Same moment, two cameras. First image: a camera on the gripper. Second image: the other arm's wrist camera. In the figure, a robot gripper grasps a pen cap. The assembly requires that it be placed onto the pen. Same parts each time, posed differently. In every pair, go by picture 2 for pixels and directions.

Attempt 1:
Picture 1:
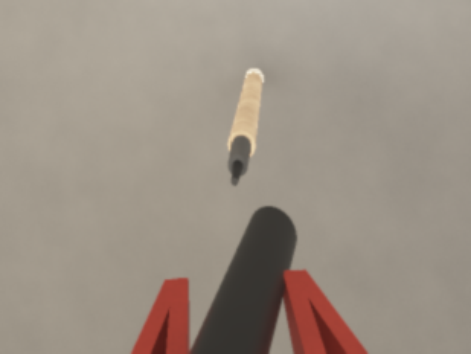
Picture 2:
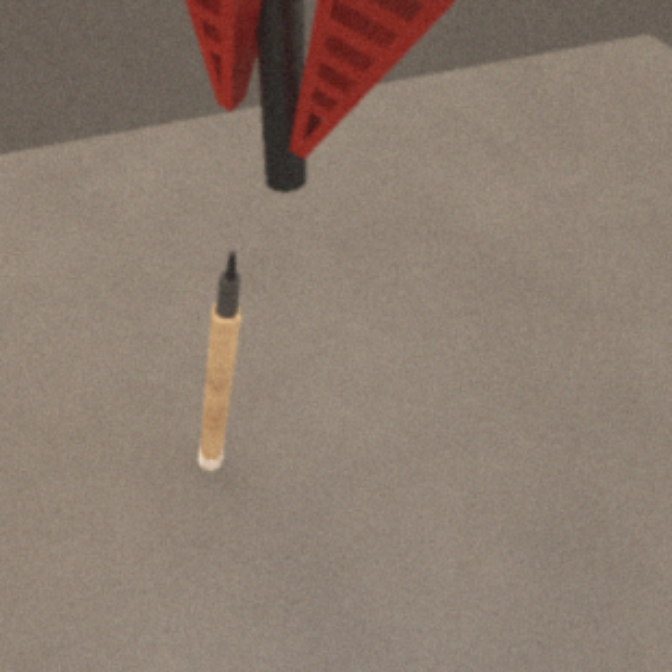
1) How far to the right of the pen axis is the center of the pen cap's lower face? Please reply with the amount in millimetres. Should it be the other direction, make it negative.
10.2
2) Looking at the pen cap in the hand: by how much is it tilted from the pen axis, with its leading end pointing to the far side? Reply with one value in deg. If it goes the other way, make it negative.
-5
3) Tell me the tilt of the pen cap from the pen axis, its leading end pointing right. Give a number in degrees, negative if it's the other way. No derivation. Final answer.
10
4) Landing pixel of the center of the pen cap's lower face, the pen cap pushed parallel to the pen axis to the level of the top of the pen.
(271, 263)
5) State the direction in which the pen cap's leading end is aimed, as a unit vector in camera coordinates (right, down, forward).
[0.13, 0.72, 0.68]

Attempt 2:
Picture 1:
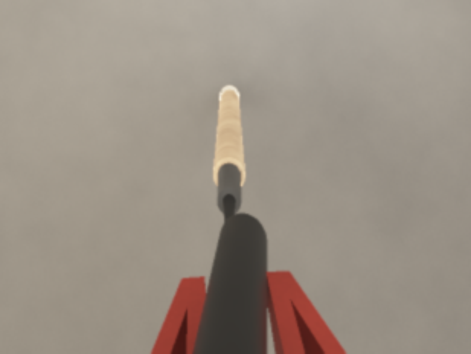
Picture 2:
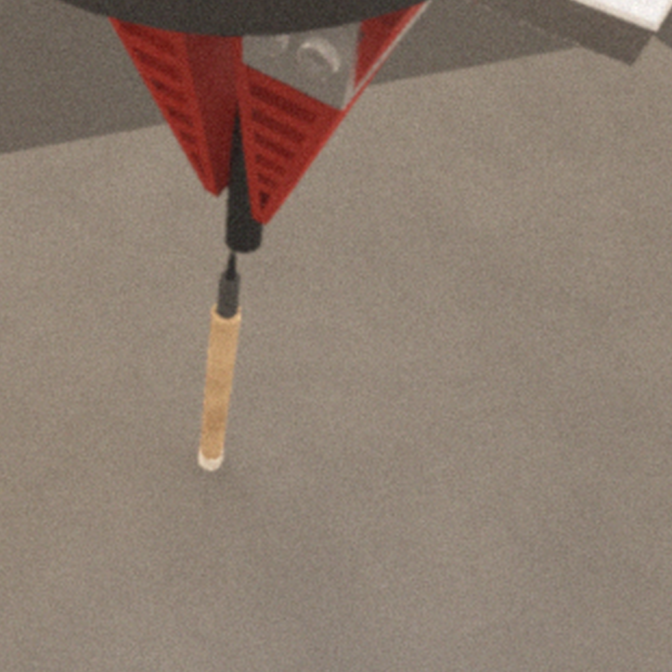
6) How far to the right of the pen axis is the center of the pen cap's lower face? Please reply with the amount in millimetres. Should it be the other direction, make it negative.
2.3
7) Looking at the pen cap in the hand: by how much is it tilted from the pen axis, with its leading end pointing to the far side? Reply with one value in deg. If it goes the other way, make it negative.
-6
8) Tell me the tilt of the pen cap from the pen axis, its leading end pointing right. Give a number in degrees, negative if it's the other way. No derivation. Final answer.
2
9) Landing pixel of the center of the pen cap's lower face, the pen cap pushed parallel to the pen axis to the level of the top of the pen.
(241, 258)
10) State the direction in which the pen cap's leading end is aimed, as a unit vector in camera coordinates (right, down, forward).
[0.00, 0.72, 0.69]

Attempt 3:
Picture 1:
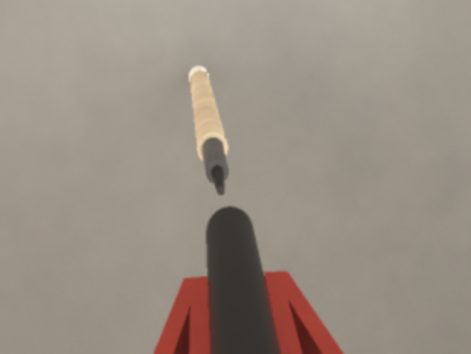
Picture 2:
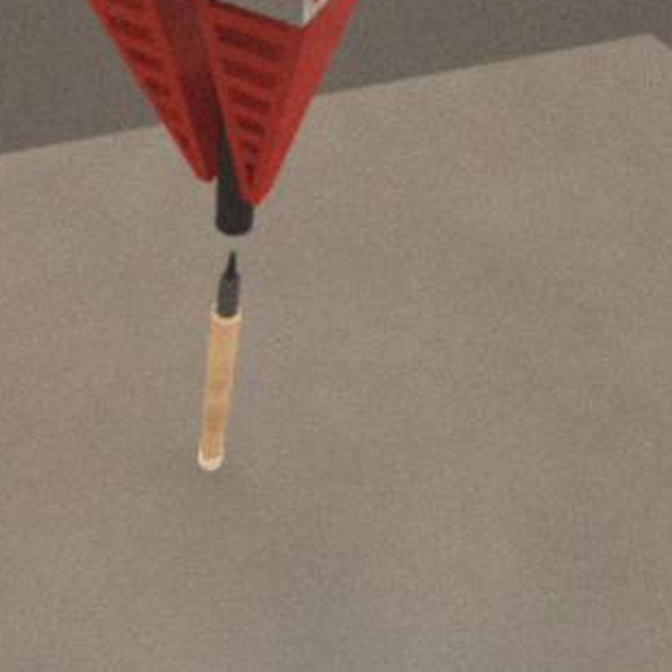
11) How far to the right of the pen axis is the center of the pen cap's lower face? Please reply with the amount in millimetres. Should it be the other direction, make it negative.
-0.5
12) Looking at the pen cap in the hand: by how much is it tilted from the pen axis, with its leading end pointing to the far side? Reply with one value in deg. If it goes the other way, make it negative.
-1
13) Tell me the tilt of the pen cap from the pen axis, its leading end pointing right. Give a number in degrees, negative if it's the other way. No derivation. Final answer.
2
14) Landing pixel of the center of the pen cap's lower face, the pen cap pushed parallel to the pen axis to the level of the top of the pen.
(230, 258)
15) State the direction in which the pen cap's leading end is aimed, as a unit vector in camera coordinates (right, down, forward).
[0.01, 0.67, 0.75]

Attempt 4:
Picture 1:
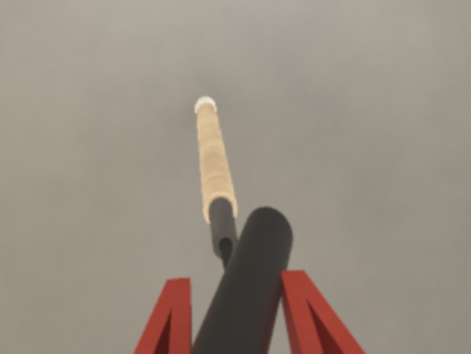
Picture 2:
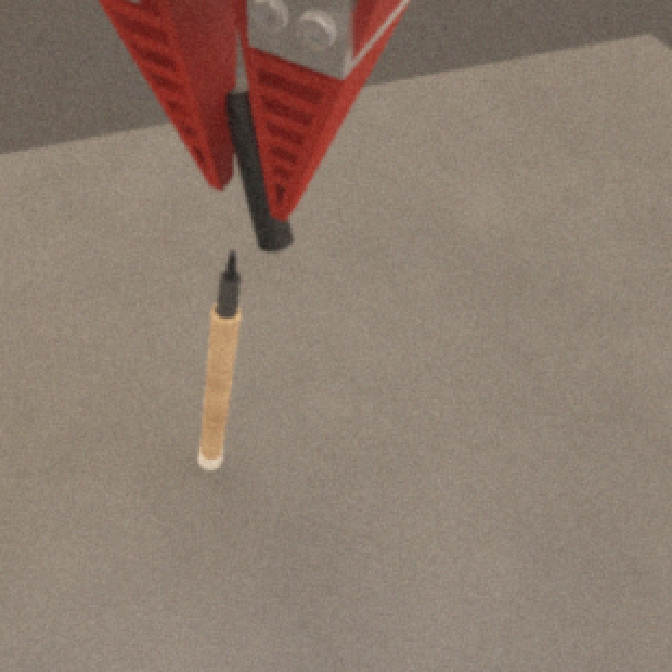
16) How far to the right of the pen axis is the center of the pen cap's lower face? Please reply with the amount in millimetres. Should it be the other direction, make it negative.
10.5
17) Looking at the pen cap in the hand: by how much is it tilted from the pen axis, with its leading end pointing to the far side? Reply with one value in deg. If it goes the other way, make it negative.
-10
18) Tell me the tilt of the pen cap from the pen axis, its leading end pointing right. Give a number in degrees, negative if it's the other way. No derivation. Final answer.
18
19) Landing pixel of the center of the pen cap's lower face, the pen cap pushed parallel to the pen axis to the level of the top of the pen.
(274, 248)
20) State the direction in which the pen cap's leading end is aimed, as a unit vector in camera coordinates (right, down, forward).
[0.27, 0.77, 0.58]
